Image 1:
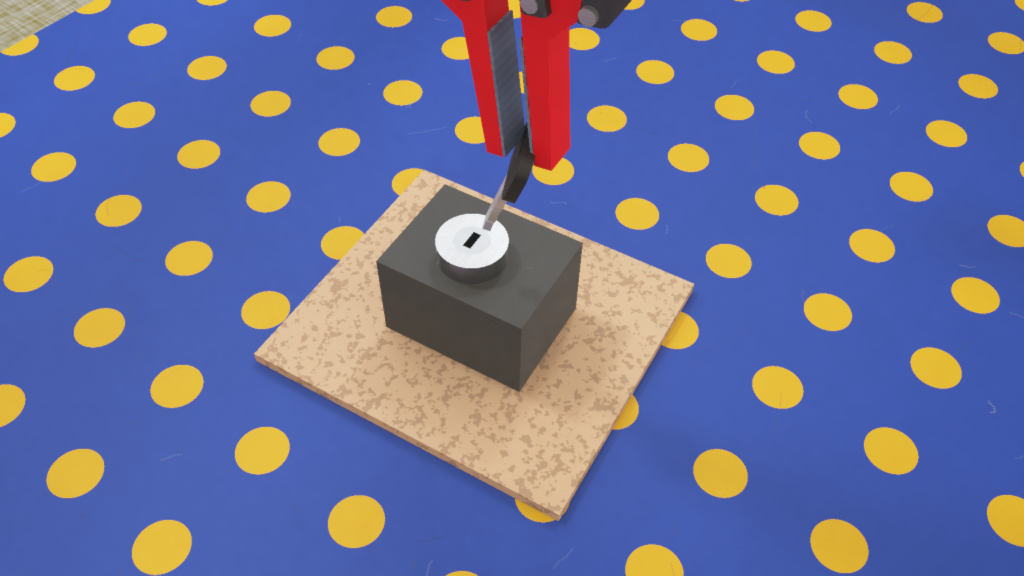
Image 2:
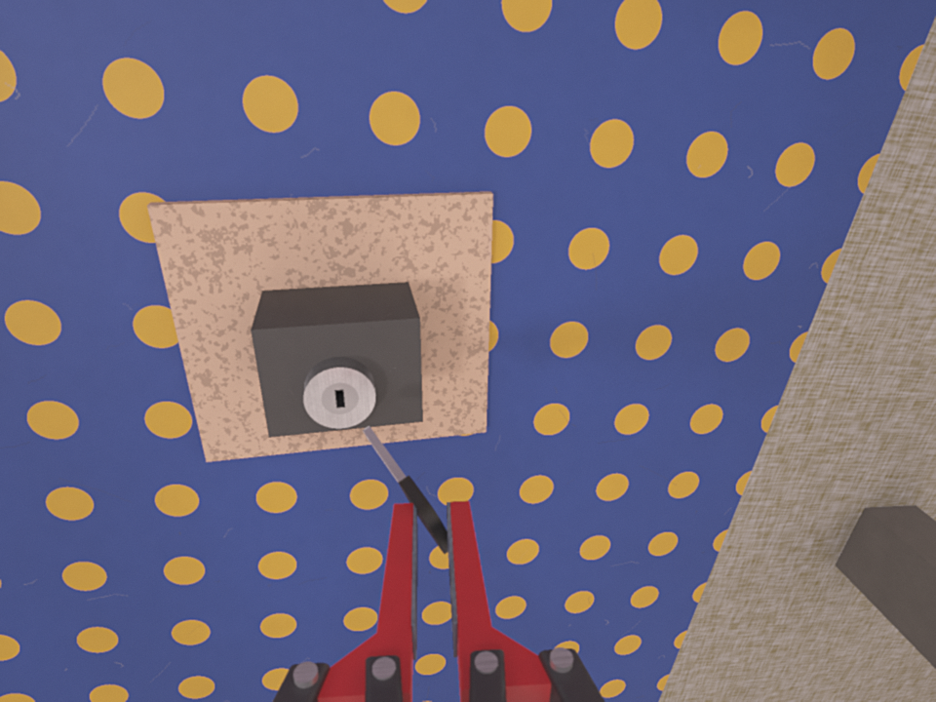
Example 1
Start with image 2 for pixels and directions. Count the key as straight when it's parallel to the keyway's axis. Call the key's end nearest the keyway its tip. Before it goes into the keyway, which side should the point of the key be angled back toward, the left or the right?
It should be angled back toward the right.
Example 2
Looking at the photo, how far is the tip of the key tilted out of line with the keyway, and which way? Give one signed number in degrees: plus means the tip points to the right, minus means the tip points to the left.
-20.5°
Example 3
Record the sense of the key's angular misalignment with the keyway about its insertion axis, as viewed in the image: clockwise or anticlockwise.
anticlockwise
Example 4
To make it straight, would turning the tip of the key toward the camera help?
No
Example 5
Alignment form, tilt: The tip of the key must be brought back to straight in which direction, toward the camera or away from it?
The tip must be brought back 5.7° away from the camera.
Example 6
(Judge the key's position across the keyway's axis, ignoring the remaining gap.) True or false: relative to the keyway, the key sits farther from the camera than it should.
True
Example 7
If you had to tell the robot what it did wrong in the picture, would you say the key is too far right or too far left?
I'd say it's too far right.
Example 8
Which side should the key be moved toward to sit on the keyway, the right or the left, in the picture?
left
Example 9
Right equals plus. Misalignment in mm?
8.4 mm
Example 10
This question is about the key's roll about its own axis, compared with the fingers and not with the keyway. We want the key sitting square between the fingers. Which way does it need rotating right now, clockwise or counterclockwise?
It needs rotating clockwise, by 18.0°.
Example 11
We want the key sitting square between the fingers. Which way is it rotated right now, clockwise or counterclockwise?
Right now it's rotated counterclockwise, by 18.0°.
